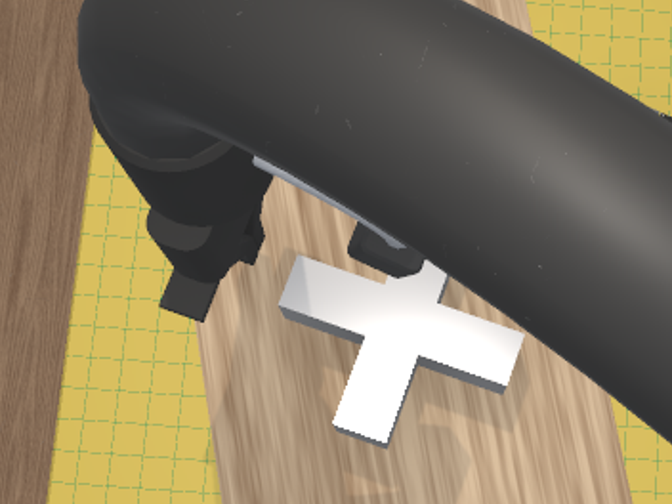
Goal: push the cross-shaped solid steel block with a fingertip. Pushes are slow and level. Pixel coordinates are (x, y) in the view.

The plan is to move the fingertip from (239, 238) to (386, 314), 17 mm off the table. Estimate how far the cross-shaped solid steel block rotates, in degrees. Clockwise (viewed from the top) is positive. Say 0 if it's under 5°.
0
